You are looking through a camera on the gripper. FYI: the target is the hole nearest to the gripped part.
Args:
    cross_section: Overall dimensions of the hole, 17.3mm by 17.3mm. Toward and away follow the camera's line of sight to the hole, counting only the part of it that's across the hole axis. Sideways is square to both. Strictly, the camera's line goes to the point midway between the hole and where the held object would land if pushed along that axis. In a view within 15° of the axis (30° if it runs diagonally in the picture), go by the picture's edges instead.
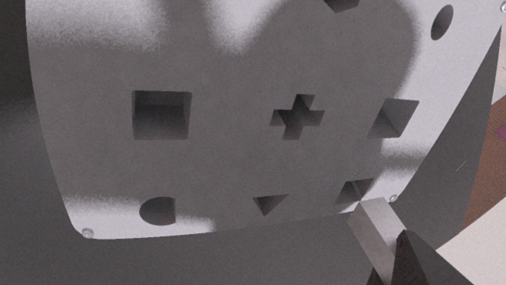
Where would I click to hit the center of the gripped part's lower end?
[364, 208]

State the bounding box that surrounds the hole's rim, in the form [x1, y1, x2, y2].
[332, 177, 374, 205]

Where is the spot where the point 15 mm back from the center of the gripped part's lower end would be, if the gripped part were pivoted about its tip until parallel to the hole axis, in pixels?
[380, 233]

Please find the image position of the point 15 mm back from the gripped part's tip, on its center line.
[380, 233]

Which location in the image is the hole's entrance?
[353, 191]

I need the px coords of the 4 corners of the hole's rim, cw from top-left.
[345, 181], [374, 177], [360, 200], [332, 205]

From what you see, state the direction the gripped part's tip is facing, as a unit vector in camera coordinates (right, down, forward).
[-0.42, -0.61, 0.67]
